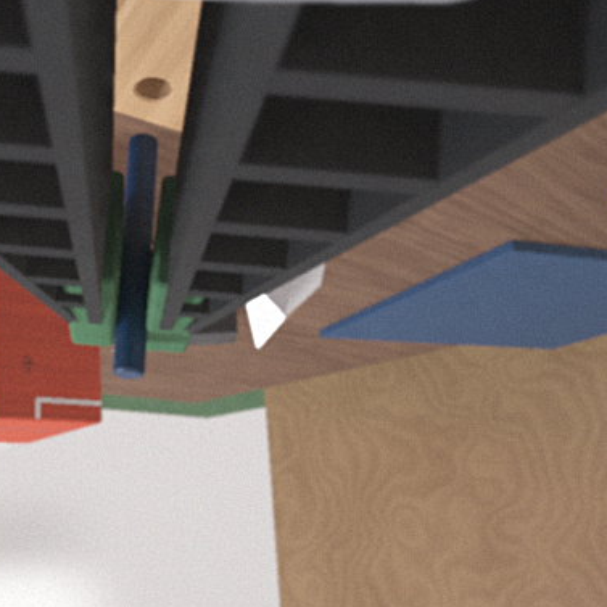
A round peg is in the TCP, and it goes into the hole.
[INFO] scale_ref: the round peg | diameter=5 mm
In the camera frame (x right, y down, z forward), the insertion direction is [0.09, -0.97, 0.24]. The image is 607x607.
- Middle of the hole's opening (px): (153, 90)
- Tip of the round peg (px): (143, 140)
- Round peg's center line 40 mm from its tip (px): (129, 366)
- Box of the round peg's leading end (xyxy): [131, 132, 155, 147]
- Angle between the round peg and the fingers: 88.3°
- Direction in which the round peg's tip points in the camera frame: [0.06, -0.96, 0.27]
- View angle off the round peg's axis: 56.5°
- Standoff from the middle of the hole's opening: 11.9 mm
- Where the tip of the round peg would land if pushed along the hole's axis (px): (149, 78)
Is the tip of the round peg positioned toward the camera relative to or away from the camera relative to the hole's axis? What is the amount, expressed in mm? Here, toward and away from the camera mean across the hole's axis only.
Toward, 3.2 mm
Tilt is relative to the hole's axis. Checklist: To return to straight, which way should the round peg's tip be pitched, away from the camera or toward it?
The tip should be pitched 1.7° toward the camera.
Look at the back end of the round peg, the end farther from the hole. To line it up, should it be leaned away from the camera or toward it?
Away
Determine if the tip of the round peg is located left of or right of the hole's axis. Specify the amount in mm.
Left, 1.0 mm
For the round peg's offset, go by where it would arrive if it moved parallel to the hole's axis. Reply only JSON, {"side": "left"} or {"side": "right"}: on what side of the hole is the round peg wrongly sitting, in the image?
{"side": "left"}
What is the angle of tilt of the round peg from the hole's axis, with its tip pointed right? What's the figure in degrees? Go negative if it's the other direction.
-1.3
